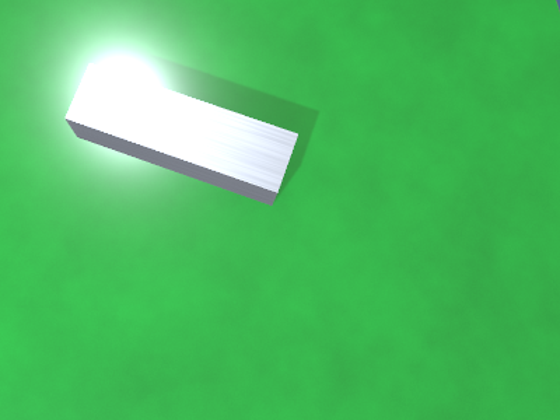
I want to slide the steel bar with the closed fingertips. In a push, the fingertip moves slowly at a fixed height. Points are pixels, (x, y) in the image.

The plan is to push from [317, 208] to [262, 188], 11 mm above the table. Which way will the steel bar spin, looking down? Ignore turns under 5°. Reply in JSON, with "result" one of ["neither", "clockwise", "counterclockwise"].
{"result": "neither"}
